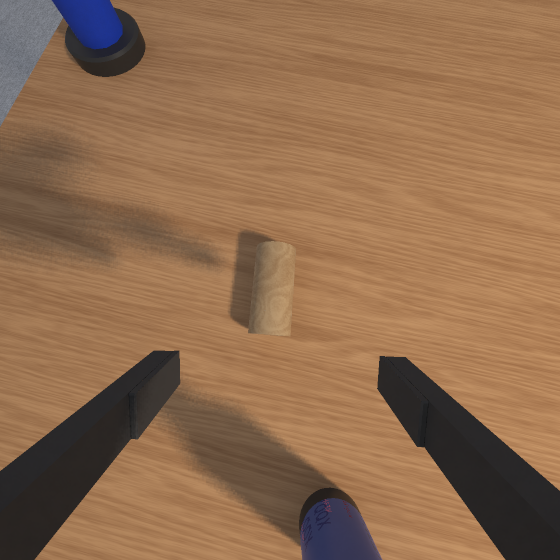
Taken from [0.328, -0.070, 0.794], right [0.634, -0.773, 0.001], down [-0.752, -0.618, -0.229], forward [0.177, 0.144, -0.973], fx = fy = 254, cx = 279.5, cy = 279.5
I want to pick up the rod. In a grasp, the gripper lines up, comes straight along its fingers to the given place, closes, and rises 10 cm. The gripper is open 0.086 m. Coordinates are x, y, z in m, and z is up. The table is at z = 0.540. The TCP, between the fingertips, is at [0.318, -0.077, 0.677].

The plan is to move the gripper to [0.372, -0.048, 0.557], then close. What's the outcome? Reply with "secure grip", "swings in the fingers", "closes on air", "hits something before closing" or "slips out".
secure grip

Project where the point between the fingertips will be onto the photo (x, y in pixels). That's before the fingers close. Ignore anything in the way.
[291, 288]

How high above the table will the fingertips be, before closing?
0.017 m
